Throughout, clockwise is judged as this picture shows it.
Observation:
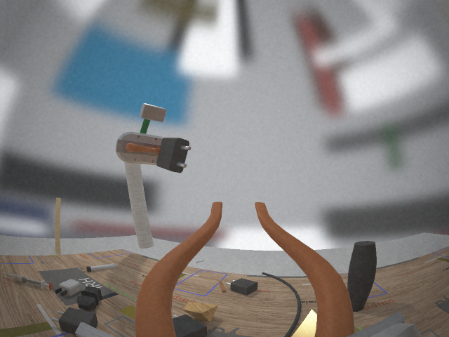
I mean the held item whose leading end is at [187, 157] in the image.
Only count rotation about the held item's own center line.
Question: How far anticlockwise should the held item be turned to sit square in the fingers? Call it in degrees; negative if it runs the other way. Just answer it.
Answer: 7
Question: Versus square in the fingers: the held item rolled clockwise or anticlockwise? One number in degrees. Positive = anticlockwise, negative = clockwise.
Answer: -7
